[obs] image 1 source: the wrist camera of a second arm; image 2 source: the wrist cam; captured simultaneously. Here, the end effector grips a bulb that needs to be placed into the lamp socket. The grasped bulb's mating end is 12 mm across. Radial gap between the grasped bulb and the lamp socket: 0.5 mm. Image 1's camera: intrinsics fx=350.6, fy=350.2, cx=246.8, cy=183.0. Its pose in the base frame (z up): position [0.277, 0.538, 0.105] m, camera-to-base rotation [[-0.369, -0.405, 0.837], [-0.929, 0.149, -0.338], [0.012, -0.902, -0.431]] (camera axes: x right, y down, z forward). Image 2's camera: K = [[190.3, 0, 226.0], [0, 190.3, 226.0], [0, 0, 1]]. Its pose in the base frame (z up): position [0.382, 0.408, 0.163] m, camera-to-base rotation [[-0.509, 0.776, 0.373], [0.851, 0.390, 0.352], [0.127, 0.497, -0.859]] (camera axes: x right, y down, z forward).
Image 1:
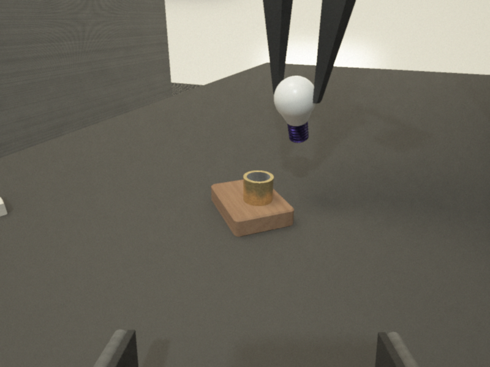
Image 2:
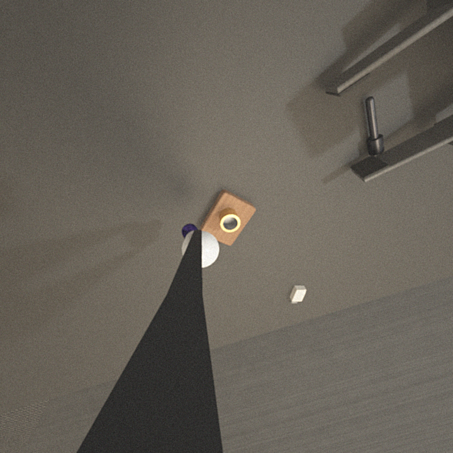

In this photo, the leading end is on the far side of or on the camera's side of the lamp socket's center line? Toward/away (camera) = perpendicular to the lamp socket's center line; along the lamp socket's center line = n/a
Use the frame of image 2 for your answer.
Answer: Camera's side
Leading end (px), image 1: [298, 137]
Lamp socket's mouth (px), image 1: [258, 176]
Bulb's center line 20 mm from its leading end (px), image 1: [296, 107]
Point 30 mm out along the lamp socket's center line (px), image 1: [260, 123]
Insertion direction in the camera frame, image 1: [-0.01, 0.90, 0.43]
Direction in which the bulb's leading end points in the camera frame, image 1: [0.17, 0.74, 0.65]
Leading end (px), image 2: [189, 230]
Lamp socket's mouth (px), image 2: [230, 223]
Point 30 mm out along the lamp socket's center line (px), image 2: [236, 244]
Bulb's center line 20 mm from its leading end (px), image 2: [197, 244]
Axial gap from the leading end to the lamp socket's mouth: 15 mm
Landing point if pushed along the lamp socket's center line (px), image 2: [189, 220]
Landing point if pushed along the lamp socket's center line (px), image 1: [297, 161]
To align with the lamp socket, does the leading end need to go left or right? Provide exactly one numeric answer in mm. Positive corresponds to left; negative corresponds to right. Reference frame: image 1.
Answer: 22
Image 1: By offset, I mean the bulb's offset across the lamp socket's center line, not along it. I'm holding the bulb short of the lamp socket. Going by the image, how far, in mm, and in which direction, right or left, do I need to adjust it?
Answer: 22 mm, left
